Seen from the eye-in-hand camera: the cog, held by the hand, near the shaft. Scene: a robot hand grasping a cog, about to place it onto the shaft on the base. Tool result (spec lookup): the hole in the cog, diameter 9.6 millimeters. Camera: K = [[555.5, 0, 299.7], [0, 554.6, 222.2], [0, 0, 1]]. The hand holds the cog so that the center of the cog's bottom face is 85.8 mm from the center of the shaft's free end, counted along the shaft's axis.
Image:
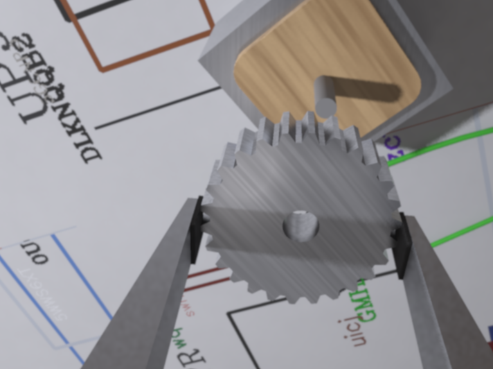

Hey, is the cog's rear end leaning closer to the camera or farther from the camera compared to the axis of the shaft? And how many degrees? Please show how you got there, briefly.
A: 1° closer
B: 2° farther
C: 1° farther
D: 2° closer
If it were straight, the cog would be seen about 31° from end-on
It's seen about 29° from end-on
Its rear end leans 31 - 29 = 2° closer to the camera, so its leading end points farther from the camera
Answer: D

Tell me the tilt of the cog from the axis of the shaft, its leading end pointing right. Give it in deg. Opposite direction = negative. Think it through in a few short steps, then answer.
Leading end at (300, 199)
10 mm back along its center line: (300, 217)
If it were straight, that would be at (300, 218)
The difference has a component of 0.1 px right
At about 3.78 px/mm, that's 0.1 / 3.78 = 0.0 mm
Its rear end leans asin(0.0 / 10) = 0° that way
Answer: 0

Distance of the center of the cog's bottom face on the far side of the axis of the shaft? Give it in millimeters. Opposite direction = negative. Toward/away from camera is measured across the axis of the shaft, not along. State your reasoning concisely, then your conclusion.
Leading end at (300, 199), shaft at (326, 108)
Gap along the axis ≈ 85.8 mm
Pushed straight on, it lands at (300, 90)
Its miss has a component of 19.7 px closer to the camera
Scale that way ≈ 2.31 px/mm
Offset = 19.7 / 2.31 = 8.5 mm
Answer: -8.5

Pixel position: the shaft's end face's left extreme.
(315, 109)

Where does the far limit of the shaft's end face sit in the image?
(326, 118)

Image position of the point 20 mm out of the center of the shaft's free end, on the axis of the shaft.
(328, 128)

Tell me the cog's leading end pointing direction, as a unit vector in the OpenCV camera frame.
[0.00, -0.52, 0.85]
